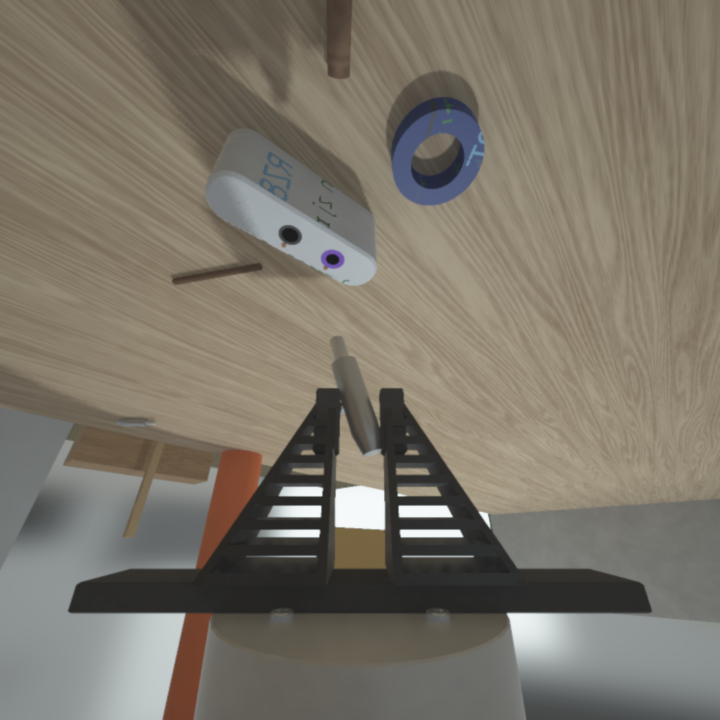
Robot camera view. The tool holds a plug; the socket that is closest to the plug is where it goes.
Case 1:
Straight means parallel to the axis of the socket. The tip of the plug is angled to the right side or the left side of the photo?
It is angled to the left side.
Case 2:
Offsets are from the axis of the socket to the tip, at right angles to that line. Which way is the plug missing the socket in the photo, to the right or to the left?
It's missing it to the right.
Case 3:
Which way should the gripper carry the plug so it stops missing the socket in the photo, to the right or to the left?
It should carry it to the left.
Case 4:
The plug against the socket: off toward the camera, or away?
away
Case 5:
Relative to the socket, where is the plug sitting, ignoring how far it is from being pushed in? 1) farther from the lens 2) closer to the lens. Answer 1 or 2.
1
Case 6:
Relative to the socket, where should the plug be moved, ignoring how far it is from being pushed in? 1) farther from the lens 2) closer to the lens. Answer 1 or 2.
2
